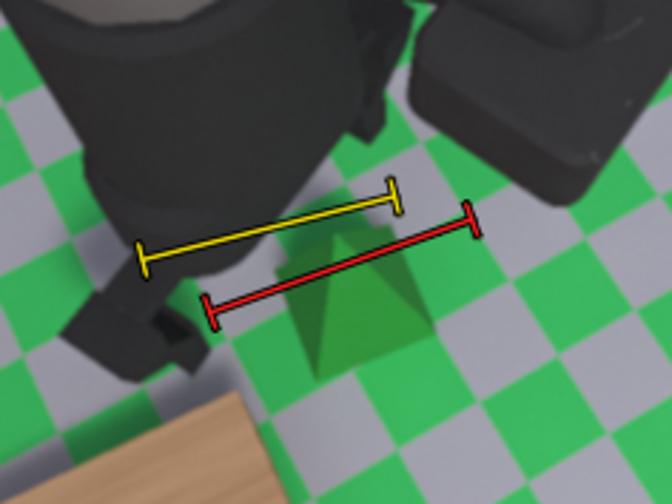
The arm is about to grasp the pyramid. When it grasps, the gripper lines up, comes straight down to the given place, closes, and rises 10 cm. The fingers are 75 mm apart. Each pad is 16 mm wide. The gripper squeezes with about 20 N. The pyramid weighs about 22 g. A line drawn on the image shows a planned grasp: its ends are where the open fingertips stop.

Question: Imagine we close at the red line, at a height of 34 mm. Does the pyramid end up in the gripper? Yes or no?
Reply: Yes
